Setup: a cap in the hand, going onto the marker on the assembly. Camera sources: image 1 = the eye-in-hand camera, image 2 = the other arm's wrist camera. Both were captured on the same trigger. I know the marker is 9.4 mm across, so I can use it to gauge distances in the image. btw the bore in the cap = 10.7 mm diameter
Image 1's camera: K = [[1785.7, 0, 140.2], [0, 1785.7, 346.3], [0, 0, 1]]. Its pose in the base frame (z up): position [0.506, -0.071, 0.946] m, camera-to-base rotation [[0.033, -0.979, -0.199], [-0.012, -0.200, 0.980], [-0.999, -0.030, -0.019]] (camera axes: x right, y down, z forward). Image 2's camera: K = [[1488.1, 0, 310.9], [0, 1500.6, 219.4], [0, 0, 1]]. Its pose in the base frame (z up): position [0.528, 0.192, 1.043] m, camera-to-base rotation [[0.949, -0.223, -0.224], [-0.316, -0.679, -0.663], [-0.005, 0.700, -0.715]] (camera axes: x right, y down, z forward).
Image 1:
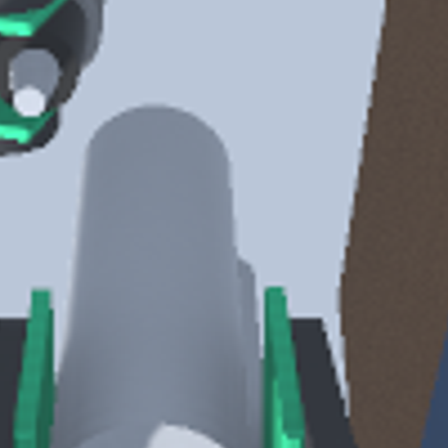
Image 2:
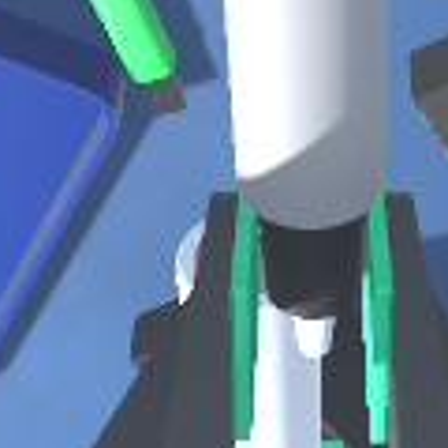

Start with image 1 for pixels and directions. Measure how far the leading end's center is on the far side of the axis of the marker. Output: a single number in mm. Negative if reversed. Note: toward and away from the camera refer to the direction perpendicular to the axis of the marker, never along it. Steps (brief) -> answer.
Image 1: leading end at (155, 174), marker at (29, 102)
Image 2: leading end at (247, 255), marker at (314, 344)
Let g be the gap along the axis, d the offset away from image 1's camera, and s the offset to the right in image 1
s ≈ 12.1 mm
In image 1 it looks 4.5 mm out along the axis: 0.37 g + 0.93 d - 0.09 s = 4.5
In image 2 it looks -8.8 mm out along the axis: 0.66 g + 0.02 d - 0.75 s = -8.8
Solving: g = 0.2 mm, d = 5.9 mm
Answer: 5.9

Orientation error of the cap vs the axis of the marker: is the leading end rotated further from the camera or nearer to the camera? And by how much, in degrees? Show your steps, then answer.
Leading end at (155, 174)
30 mm back along its center line: (152, 329)
If it were straight, that would be at (155, 327)
The difference has a component of 1.6 px further from the camera
At about 11.24 px/mm, that's 1.6 / 11.24 = 0.1 mm
Its tail end leans asin(0.1 / 30) = 0° that way
Answer: 0°

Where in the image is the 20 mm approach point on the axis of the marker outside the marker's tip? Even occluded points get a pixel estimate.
(14, 192)

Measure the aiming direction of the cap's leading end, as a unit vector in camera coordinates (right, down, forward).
[0.01, -0.49, 0.87]

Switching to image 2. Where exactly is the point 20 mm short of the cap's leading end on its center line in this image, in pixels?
(255, 389)

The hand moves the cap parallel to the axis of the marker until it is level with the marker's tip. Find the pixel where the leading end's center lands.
(247, 254)

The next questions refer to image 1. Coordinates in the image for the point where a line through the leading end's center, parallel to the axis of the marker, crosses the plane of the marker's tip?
(155, 173)

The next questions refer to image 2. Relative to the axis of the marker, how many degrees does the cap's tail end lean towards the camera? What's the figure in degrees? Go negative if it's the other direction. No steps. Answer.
0
